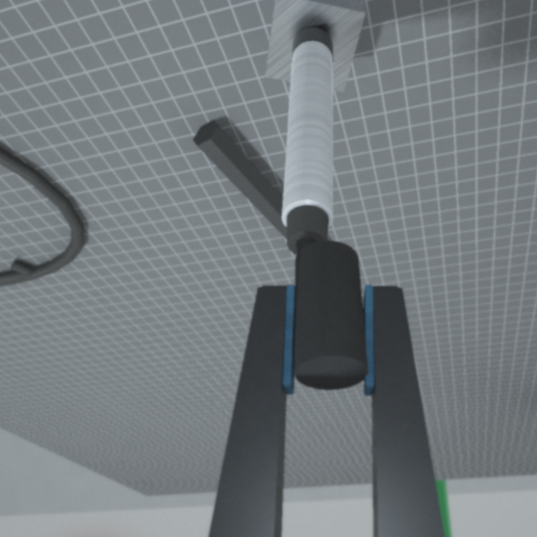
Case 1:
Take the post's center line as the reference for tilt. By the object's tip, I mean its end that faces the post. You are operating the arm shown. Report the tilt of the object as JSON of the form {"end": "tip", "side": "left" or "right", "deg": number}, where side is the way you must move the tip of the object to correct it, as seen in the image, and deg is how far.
{"end": "tip", "side": "right", "deg": 2}
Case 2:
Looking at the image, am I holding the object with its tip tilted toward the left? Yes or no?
Yes
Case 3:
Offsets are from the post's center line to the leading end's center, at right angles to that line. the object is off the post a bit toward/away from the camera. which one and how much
toward, 0.8 mm
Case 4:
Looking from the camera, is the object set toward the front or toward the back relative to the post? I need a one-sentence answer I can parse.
It is set toward the front.
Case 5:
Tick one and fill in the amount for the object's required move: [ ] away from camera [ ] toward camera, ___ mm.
Away from camera, 0.8 mm
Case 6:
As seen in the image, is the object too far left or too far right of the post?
Too far right
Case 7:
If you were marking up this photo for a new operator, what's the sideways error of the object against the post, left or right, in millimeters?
Right, 5.1 mm
